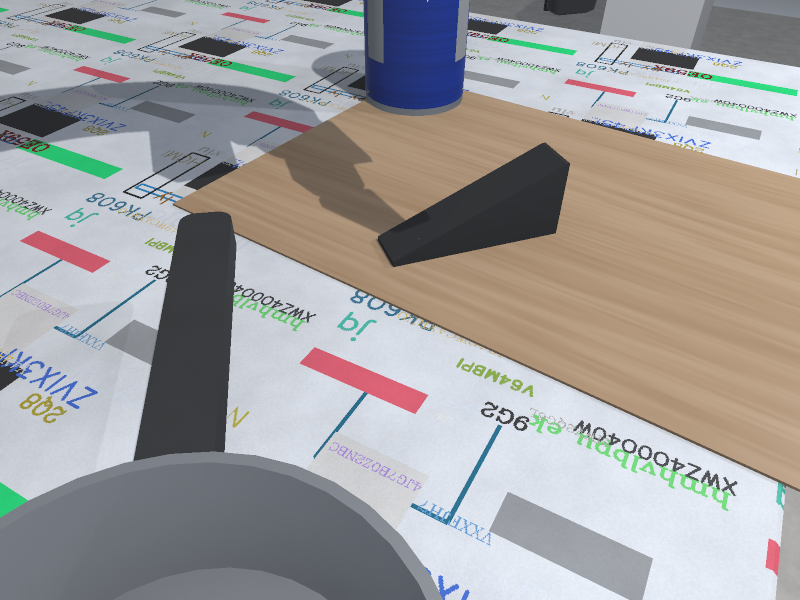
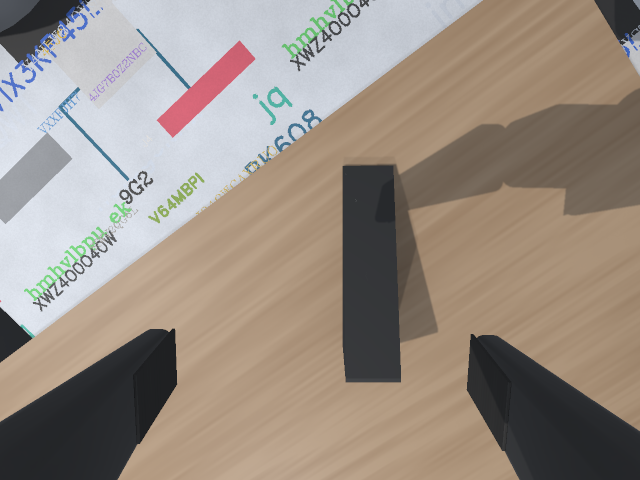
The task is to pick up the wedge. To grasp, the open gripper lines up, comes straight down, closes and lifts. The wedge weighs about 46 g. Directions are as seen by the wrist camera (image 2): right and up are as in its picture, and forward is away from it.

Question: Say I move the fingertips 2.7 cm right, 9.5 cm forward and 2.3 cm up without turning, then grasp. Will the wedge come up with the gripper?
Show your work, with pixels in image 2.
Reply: Open fingertips: [298, 254] and [467, 257]
Their height above the table: 3.2 cm
Way in: clear.
Between the pads: nothing. They close 1.0 cm short of it.
Answer: No.
